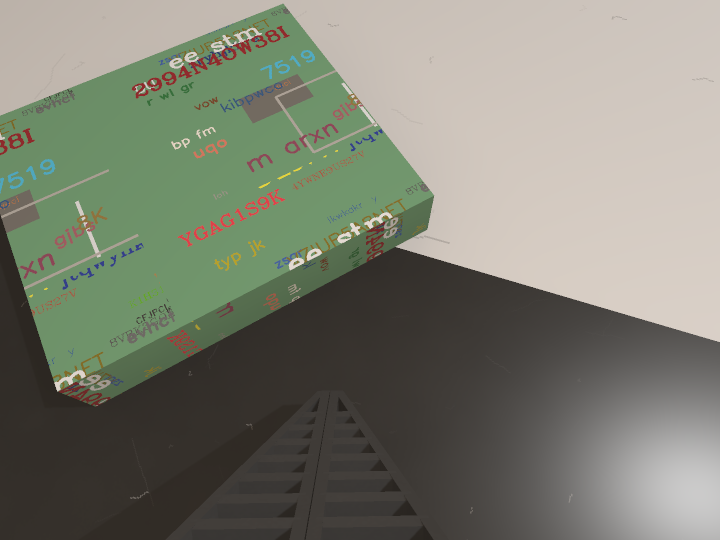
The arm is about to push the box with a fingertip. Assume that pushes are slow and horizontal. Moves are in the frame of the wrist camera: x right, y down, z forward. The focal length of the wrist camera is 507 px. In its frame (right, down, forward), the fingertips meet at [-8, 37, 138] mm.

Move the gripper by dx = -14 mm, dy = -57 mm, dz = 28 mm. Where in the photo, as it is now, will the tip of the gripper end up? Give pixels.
[293, 208]

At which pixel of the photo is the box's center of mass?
[201, 178]

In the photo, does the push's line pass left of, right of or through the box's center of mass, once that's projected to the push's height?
Right of it

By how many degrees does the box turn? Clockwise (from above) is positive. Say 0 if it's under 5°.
-12

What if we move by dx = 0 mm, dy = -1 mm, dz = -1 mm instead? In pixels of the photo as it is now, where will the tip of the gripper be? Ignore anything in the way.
[330, 400]

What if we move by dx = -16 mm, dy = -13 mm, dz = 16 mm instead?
[279, 348]
